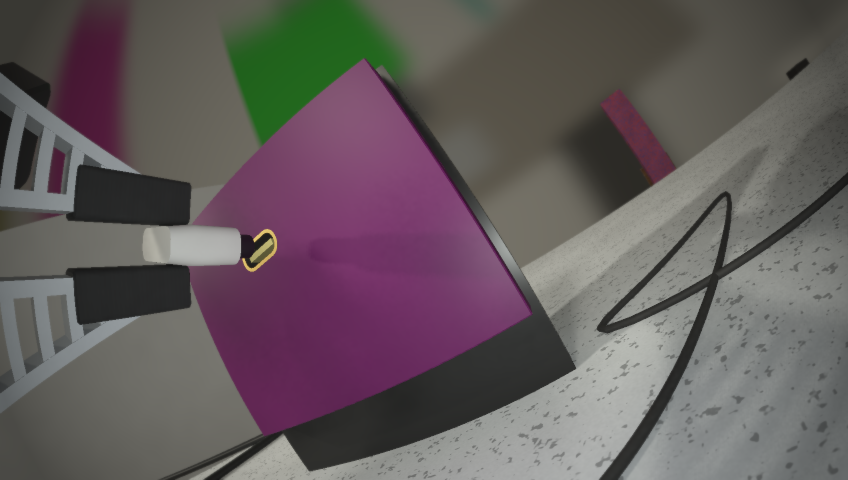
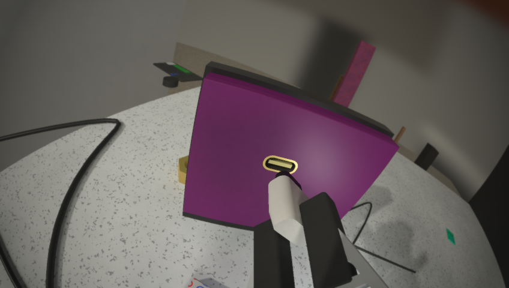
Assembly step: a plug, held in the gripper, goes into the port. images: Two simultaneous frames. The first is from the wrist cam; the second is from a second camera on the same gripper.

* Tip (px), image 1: (239, 246)
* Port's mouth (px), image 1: (258, 250)
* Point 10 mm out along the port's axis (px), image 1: (235, 251)
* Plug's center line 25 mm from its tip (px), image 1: (160, 244)
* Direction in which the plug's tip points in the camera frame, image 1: [0.34, 0.03, 0.94]
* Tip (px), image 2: (288, 182)
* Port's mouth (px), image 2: (280, 165)
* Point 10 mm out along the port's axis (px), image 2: (282, 180)
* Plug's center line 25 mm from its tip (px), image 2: (295, 230)
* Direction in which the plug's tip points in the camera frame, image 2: [0.04, -0.49, 0.87]
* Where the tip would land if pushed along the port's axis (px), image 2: (285, 166)
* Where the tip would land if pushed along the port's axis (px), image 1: (263, 246)

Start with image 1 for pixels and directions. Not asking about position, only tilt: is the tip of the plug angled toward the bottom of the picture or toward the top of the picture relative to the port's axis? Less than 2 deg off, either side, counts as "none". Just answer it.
none

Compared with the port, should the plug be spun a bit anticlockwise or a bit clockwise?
anticlockwise

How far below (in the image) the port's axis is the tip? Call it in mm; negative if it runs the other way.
-1

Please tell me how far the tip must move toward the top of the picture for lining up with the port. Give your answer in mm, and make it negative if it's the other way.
-1

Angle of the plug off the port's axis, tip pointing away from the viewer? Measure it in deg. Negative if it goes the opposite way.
-4

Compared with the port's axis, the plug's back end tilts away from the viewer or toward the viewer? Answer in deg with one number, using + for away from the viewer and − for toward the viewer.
4

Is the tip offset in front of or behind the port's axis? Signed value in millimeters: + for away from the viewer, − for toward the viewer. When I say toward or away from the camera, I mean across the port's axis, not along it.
-2

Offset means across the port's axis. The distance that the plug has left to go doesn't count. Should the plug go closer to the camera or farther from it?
Farther
